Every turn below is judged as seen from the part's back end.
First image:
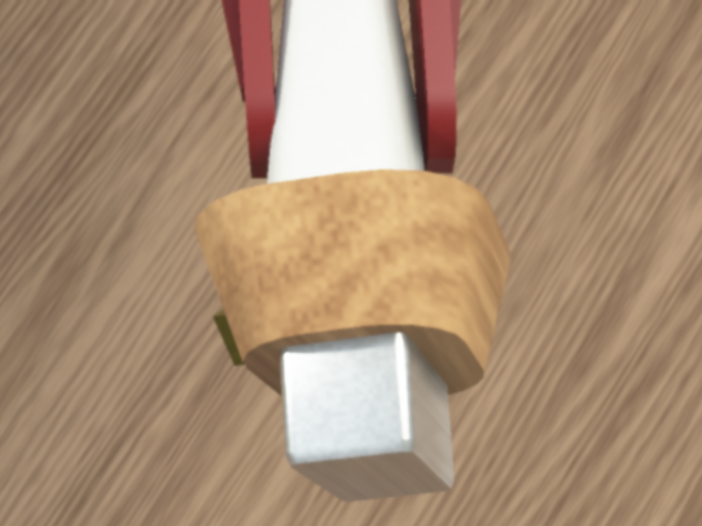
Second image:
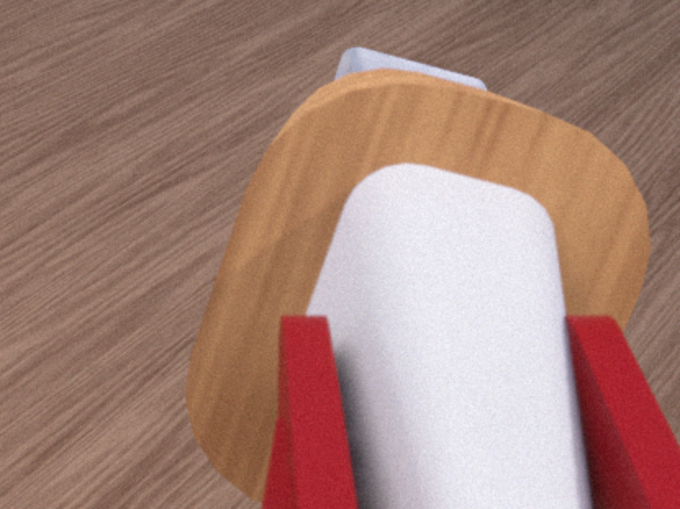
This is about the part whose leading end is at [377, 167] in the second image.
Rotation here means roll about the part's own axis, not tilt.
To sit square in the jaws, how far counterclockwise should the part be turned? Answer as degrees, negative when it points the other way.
16
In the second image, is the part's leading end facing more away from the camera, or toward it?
away
